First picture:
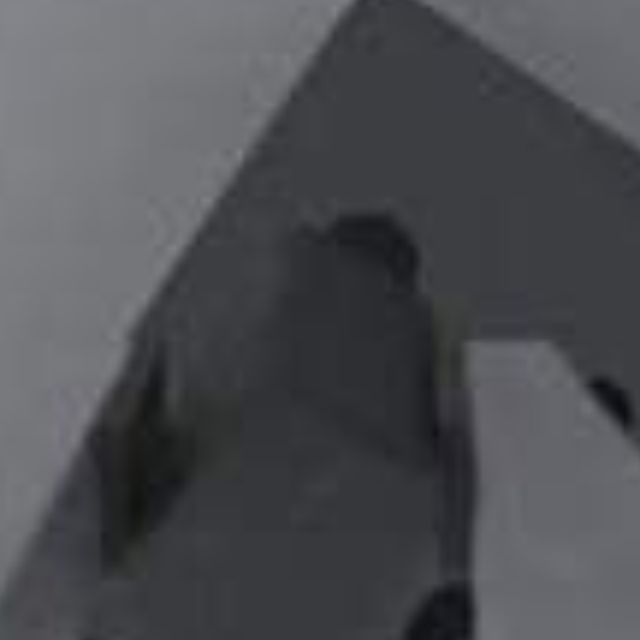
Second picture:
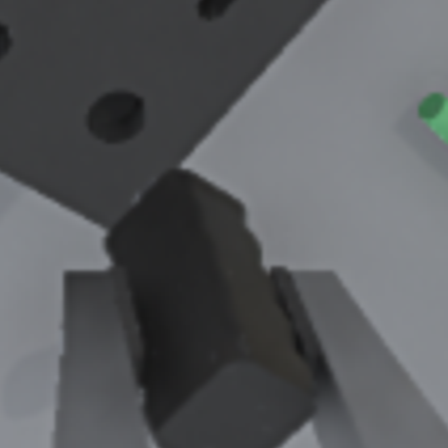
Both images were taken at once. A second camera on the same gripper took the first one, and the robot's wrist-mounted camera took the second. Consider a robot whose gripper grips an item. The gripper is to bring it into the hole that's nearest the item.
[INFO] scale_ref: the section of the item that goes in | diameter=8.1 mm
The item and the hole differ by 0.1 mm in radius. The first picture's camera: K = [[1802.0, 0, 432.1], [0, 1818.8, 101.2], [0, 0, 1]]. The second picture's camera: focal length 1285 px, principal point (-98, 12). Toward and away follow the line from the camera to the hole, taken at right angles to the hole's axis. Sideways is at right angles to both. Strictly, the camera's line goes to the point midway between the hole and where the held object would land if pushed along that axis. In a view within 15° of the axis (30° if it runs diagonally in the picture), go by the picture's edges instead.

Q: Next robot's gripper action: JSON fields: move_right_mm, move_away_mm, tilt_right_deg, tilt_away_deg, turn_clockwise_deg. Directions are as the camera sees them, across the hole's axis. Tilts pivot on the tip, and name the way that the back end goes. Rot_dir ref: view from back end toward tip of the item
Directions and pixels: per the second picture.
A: {"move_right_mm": -1.5, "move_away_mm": -0.8, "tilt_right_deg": 4, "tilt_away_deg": 2, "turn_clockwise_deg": 0}

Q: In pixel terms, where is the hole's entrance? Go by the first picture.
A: (367, 262)

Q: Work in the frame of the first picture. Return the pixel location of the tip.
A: (316, 333)

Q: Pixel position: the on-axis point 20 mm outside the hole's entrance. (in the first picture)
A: (339, 337)

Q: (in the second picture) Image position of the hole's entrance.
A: (117, 117)

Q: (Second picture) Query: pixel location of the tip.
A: (165, 201)

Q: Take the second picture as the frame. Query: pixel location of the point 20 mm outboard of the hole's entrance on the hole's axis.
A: (153, 203)

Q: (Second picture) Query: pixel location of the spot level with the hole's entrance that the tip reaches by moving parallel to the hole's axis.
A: (129, 117)

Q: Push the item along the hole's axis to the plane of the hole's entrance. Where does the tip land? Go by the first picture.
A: (346, 260)

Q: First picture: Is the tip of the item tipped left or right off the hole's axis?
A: Left

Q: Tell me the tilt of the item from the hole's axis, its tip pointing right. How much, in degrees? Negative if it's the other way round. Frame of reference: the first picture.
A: -4
